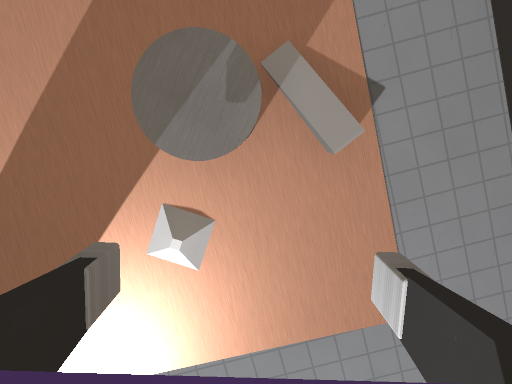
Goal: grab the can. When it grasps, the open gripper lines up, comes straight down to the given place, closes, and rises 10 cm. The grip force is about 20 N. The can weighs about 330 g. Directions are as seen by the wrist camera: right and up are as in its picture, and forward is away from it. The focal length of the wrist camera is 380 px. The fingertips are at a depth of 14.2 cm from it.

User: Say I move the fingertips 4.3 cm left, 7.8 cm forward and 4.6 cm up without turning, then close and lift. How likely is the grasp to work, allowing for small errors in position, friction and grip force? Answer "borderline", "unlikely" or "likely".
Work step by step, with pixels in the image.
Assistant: Open fingertips: (93, 161) and (257, 167)
Their height above the table: 10.0 cm
Way in: clear.
The fingers overlap it by 2.2 cm from their tips.
They only catch its edge, so the first finger pushes it aside.
Answer: unlikely

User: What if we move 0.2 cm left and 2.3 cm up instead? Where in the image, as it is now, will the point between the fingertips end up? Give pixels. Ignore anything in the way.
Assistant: (241, 211)

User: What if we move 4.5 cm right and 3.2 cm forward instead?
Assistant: (346, 257)

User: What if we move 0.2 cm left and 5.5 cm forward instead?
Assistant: (246, 249)
